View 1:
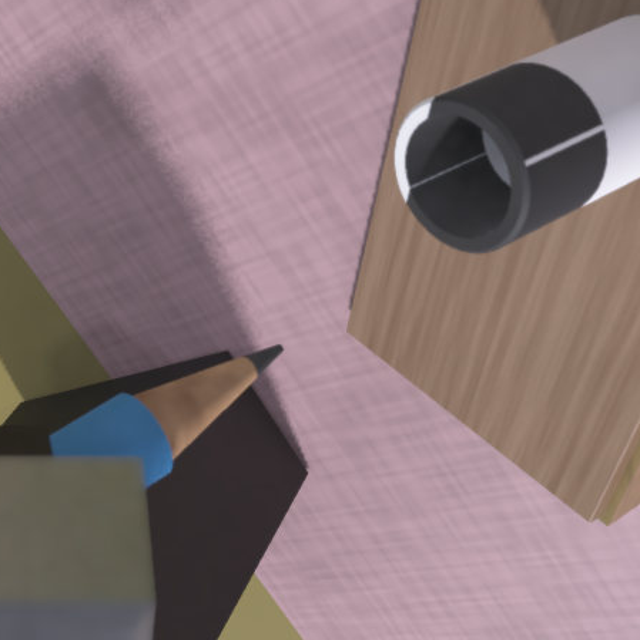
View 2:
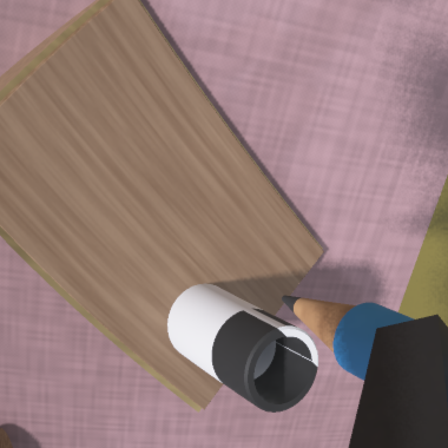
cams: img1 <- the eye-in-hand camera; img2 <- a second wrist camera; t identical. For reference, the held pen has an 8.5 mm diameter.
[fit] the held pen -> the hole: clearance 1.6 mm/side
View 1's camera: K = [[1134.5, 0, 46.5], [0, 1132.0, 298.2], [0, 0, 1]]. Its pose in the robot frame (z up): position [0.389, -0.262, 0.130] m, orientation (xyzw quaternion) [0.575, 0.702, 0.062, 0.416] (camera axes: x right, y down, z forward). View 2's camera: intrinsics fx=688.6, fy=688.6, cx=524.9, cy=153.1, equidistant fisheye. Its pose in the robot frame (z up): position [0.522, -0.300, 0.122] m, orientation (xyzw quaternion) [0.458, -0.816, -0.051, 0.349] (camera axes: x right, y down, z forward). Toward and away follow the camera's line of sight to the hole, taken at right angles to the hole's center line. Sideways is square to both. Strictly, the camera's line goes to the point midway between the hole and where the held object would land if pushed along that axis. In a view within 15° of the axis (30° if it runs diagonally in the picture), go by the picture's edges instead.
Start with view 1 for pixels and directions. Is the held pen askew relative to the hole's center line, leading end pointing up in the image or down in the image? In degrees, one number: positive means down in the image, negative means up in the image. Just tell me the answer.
-4.5
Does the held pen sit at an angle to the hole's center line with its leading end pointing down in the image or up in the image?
Up
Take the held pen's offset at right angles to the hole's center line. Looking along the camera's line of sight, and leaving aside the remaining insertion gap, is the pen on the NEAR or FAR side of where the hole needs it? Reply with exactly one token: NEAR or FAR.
FAR
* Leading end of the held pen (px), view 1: [280, 347]
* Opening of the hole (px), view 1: [455, 177]
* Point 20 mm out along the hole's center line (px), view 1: [286, 255]
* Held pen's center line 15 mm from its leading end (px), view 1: [163, 420]
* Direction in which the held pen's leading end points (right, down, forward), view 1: [0.81, -0.44, 0.40]
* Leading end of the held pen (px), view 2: [284, 298]
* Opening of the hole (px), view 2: [284, 370]
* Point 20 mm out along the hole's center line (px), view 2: [367, 416]
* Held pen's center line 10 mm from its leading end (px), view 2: [326, 319]
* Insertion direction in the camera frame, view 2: [-0.81, -0.11, 0.57]
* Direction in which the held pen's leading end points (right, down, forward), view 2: [-0.77, -0.10, 0.63]
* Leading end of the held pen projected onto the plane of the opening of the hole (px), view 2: [235, 275]
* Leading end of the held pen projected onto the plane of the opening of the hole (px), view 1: [373, 300]
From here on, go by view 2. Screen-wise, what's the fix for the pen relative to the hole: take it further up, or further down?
Take it further down on the screen.
